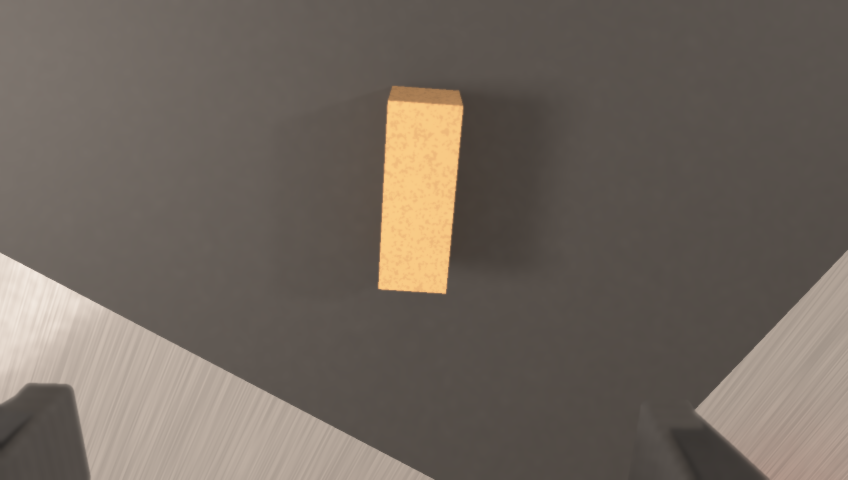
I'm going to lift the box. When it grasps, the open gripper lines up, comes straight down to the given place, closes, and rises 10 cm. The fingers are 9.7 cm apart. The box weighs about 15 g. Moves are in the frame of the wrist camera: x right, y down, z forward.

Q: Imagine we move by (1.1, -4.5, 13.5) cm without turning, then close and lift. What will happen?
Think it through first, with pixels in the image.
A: Open fingertips: (293, 210) and (550, 217)
Their height above the table: 2.5 cm
Way in: clear.
The fingers overlap it by 0.7 cm from their tips.
Width at the pads: 2.5 cm
Once gripped, the pads press on it head-on.
Weight: about 15 g
Center of mass: (419, 189), 0.7 cm horizontally from the middle of where it's gripped
The pads can hold that.
Answer: It's held firmly, and lifts cleanly.
